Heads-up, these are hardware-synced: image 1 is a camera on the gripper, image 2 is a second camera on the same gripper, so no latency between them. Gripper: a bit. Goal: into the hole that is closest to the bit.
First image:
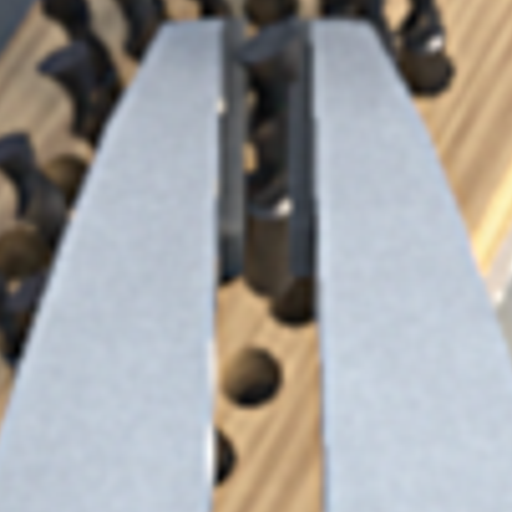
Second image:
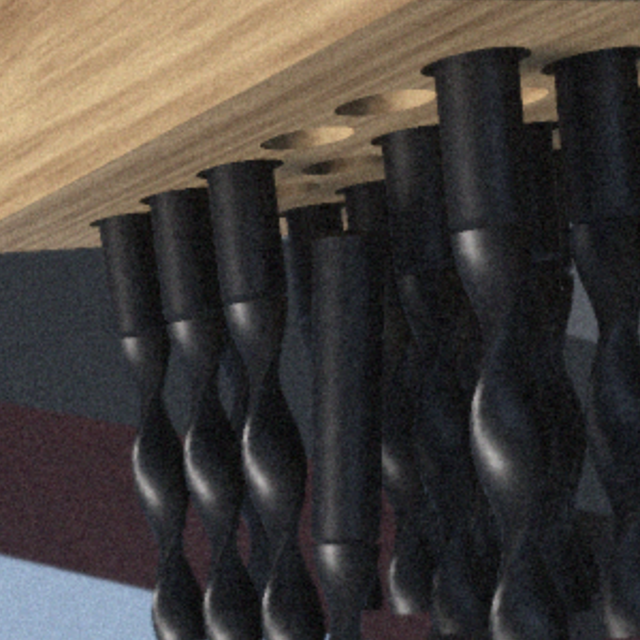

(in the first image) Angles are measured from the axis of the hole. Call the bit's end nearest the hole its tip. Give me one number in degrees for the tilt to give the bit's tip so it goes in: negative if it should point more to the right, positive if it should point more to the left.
-7°

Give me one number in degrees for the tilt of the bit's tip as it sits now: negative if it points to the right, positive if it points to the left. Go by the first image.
+7°

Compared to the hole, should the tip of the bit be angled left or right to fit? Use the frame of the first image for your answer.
Right.

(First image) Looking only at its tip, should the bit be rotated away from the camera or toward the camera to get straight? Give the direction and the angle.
Toward the camera, 2°

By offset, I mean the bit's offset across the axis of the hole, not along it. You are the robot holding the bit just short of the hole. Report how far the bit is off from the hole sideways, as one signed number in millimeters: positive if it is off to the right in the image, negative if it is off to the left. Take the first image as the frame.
-2.6 mm

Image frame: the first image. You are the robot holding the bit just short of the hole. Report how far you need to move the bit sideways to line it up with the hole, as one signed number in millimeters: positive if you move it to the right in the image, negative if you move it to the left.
+2.6 mm
